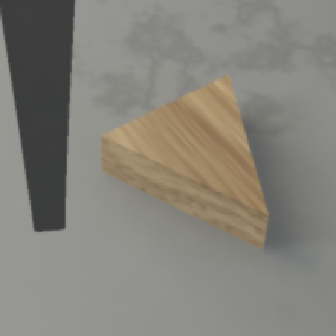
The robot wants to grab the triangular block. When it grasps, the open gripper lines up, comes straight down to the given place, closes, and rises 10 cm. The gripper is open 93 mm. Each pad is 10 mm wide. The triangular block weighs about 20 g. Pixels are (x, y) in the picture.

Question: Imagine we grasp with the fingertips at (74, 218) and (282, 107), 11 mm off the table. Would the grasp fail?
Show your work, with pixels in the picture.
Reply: Way in: clear.
The fingers overlap it by 9 mm from their tips.
Width at the pads: 42 mm
Once gripped, the pads press on it about 25° from head-on.
Weight: about 20 g
Center of mass: (197, 157), 1 mm horizontally from the middle of where it's gripped
The pads can hold that.
Answer: No.
